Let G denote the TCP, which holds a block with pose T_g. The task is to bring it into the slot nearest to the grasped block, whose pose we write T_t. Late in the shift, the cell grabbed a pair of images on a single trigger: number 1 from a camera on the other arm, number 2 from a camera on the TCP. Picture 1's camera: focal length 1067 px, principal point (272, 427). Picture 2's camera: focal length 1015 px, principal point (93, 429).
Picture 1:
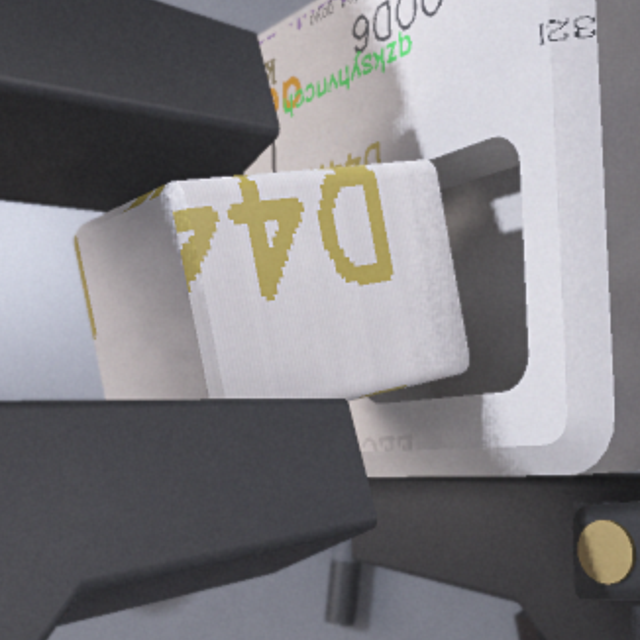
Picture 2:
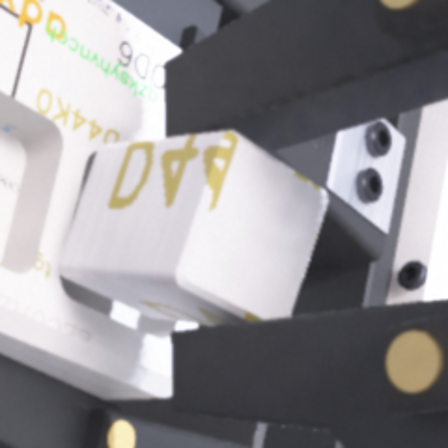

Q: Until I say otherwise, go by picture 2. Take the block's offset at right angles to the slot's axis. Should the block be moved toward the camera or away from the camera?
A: away from the camera

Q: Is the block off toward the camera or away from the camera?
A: toward the camera

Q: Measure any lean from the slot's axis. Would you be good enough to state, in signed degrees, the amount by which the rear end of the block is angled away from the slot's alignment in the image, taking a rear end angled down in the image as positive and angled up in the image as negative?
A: +9°

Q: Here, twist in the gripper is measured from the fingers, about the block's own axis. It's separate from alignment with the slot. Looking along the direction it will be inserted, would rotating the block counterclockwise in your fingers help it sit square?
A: Yes

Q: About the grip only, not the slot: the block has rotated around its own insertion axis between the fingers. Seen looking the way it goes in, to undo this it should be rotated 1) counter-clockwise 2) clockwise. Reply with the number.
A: 1

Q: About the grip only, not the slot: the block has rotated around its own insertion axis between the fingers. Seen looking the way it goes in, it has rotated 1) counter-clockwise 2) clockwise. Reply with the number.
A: 2

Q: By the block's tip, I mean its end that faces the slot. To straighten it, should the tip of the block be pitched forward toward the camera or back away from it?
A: The tip should be pitched forward toward the camera.

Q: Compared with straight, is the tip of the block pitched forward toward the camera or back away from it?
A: The tip is pitched back away from the camera.

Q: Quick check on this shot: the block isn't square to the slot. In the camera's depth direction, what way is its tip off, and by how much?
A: Away from the camera, 6°

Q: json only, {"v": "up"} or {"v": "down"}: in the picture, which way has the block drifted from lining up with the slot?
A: {"v": "up"}
